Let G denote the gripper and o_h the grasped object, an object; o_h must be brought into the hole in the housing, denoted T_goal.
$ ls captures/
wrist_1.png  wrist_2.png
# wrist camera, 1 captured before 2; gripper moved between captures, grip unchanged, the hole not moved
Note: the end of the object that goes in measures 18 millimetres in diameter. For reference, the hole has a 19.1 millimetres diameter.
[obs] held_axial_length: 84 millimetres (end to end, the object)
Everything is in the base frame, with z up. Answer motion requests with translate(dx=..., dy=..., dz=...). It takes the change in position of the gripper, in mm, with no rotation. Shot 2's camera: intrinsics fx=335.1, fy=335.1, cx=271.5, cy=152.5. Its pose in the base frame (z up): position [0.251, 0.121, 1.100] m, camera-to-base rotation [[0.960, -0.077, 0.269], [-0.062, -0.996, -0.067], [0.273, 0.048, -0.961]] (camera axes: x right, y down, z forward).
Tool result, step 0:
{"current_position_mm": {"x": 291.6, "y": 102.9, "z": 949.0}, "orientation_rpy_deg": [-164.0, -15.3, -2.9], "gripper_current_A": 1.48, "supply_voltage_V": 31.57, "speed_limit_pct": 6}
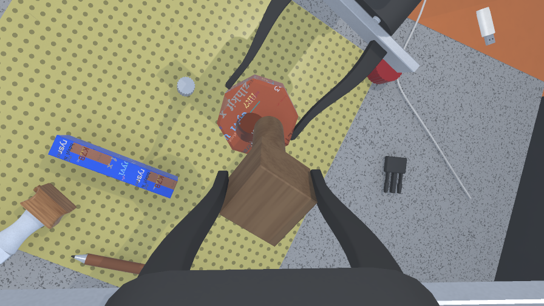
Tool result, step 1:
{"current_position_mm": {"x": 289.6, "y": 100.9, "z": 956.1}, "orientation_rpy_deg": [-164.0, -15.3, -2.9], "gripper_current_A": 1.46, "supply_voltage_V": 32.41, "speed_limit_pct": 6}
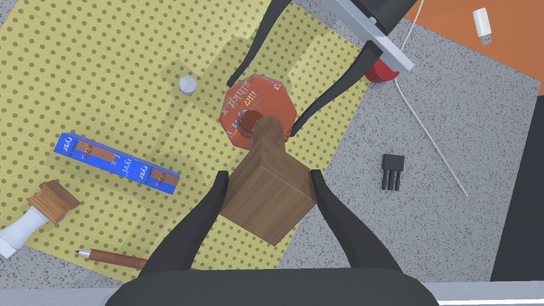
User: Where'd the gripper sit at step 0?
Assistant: {"x": 291.6, "y": 102.9, "z": 949.0}
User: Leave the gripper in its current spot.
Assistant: translate(dx=0.0, dy=0.0, dz=0.0)
